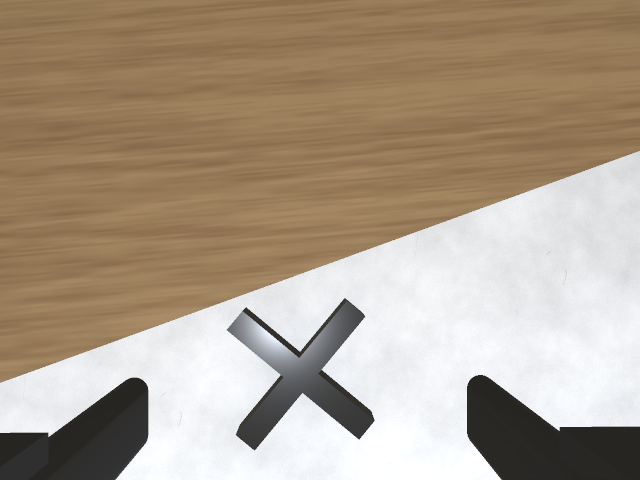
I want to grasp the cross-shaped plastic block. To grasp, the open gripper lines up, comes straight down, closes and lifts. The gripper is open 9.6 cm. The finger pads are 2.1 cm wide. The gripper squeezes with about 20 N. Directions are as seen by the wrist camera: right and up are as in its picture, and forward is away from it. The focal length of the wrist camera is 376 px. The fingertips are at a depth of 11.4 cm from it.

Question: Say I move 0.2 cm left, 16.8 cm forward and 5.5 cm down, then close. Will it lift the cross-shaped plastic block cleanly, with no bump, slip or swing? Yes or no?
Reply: Yes
